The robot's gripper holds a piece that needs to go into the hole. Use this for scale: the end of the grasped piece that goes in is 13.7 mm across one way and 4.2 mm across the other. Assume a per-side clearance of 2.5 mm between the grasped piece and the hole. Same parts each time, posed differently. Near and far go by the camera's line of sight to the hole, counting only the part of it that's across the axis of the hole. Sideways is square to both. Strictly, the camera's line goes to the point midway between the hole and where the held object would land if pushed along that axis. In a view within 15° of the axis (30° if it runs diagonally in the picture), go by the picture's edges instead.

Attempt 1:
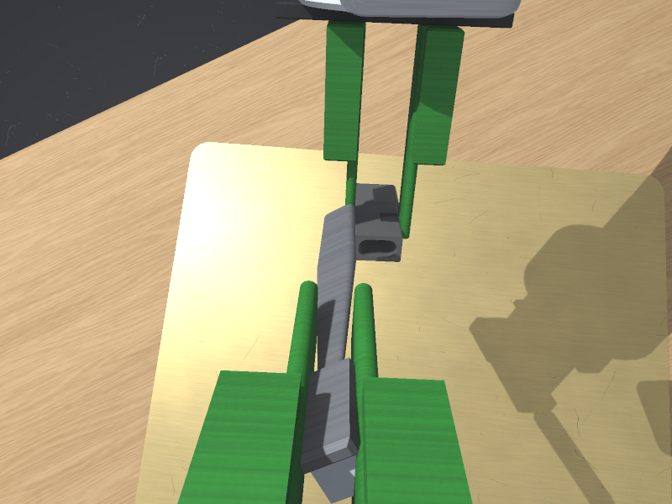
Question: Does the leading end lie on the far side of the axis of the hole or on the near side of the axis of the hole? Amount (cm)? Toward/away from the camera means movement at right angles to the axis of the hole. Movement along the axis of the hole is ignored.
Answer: Near side, 2.72 cm
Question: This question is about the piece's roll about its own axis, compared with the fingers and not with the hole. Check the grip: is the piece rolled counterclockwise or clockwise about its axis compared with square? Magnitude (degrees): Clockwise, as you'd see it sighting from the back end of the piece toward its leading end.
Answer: Counterclockwise, 29 degrees
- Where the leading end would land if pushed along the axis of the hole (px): (340, 197)

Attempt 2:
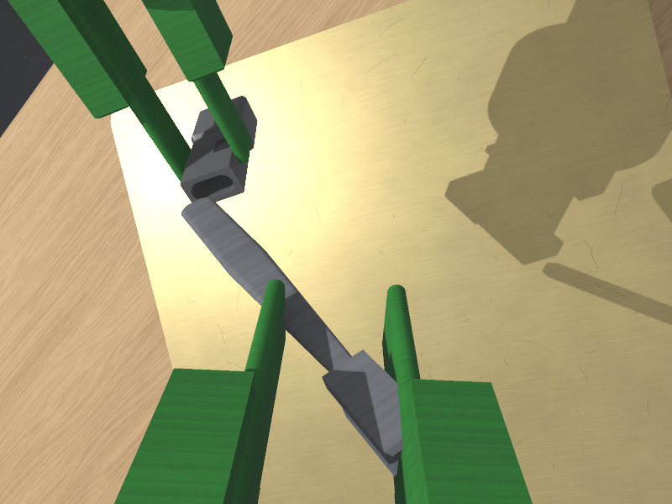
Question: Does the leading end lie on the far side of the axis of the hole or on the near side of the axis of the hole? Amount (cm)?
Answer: Far side, 0.40 cm
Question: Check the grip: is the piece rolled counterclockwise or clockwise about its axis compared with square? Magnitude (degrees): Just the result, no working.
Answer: Counterclockwise, 21 degrees
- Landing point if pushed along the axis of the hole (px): (197, 192)

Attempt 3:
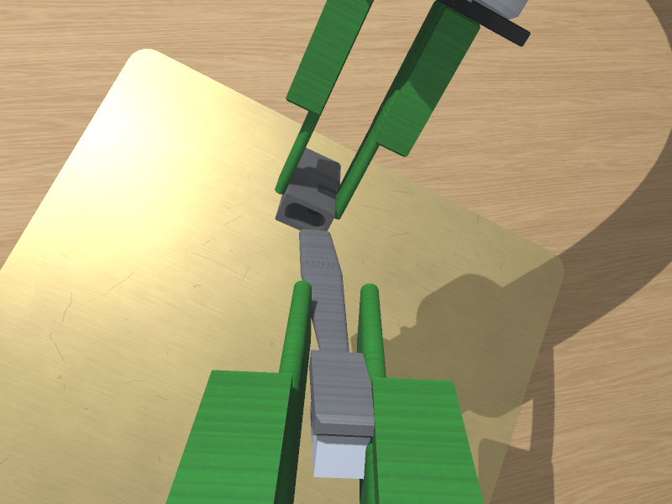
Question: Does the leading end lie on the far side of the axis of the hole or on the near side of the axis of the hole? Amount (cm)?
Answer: Far side, 0.55 cm
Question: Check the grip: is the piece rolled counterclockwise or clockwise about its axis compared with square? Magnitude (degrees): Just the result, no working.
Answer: Clockwise, 4 degrees
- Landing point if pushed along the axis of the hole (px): (314, 230)

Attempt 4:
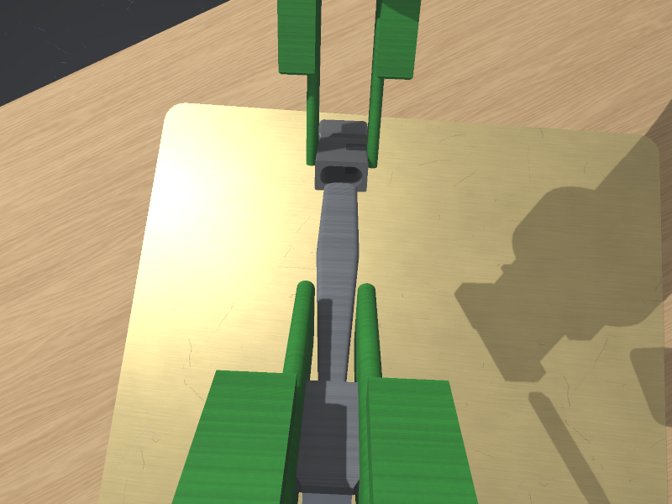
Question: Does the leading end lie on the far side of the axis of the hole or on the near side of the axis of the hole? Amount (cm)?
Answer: 0.00 cm
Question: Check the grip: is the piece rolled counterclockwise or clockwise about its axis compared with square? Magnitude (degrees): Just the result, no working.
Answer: 0 degrees
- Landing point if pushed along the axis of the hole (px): (341, 176)

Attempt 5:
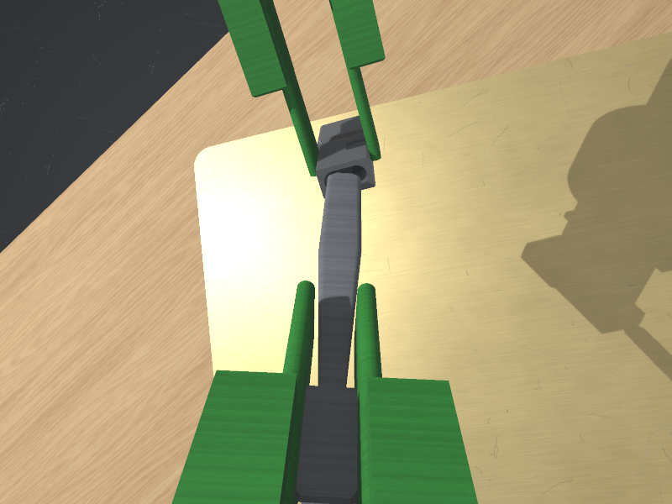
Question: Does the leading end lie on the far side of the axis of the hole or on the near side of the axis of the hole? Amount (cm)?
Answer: Near side, 0.25 cm
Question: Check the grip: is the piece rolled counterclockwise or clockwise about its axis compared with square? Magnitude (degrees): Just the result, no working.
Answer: 0 degrees
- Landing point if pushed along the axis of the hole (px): (344, 173)

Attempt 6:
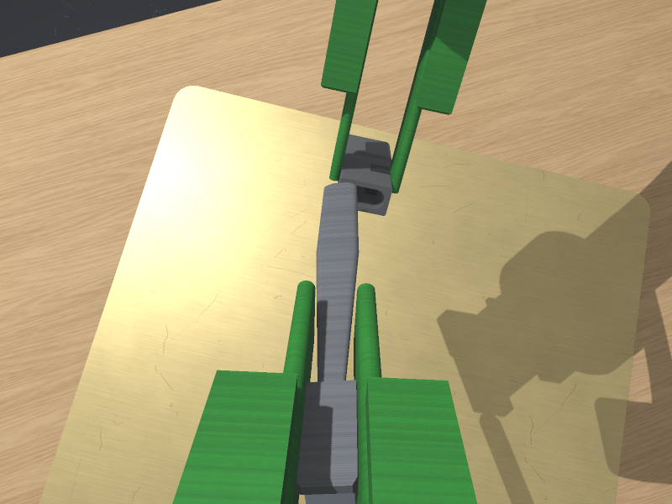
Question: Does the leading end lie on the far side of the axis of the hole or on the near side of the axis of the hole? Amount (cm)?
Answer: Near side, 0.76 cm
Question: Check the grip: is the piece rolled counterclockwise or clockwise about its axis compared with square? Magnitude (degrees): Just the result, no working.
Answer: Counterclockwise, 7 degrees
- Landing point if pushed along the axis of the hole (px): (341, 179)

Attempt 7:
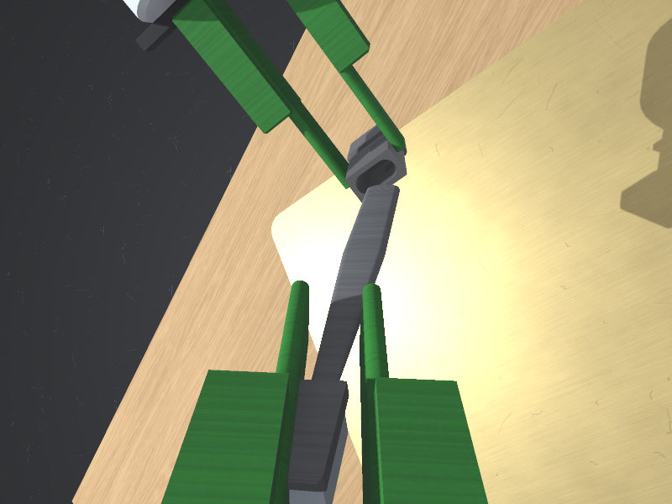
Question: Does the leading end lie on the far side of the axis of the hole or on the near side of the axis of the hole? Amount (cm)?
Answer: Far side, 0.37 cm
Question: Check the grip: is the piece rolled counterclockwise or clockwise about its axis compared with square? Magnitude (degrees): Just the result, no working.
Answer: Counterclockwise, 10 degrees
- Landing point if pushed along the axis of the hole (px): (384, 185)

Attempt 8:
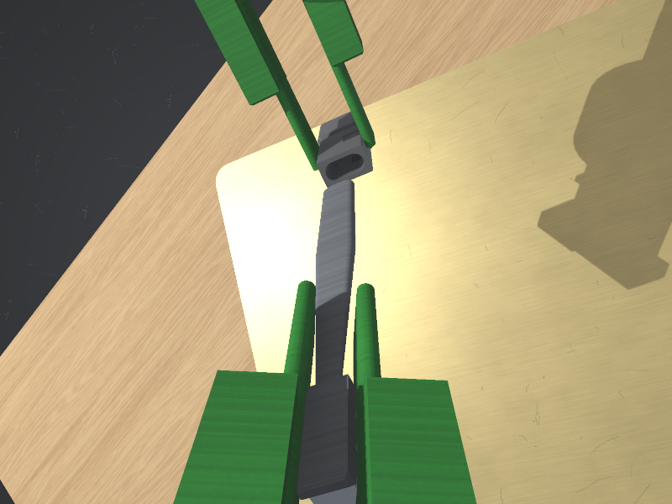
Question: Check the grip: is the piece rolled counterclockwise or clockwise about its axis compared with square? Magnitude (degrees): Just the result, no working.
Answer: Counterclockwise, 26 degrees
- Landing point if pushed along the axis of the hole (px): (340, 167)
